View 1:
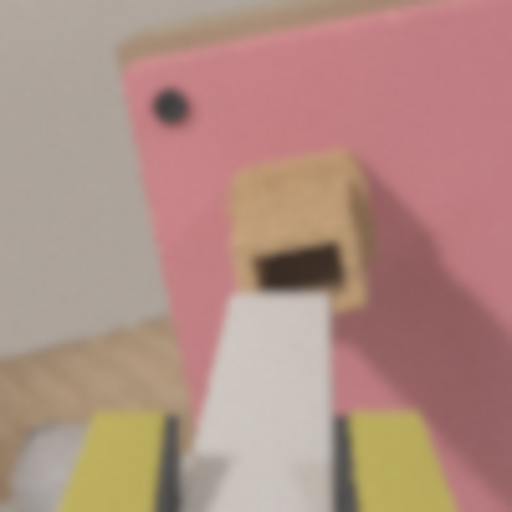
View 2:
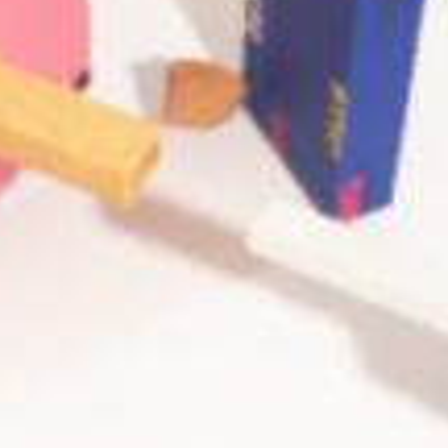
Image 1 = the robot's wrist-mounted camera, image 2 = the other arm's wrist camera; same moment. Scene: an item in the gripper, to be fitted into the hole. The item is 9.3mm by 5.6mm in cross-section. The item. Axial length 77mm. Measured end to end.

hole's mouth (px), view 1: (300, 274)
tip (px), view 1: (280, 323)
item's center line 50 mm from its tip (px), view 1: (264, 478)
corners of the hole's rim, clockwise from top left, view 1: (250, 256), (339, 239), (349, 292), (261, 309)
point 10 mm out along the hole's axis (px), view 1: (299, 292)
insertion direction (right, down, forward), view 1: [0.03, -0.12, 0.99]
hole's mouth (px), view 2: (144, 167)
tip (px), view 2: (258, 222)
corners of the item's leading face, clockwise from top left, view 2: (272, 195), (267, 221), (243, 248), (248, 223)
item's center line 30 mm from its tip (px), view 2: (421, 288)
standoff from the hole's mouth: 23.1 mm
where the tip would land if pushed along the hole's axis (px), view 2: (139, 174)
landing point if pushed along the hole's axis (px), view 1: (284, 278)
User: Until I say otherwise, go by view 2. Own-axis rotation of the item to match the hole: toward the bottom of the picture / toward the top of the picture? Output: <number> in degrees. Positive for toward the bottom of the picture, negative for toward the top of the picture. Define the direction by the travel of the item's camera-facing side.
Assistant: 12
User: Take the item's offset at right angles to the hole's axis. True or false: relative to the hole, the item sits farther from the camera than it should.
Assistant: False
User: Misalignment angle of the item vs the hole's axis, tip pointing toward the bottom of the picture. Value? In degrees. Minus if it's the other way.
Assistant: 0
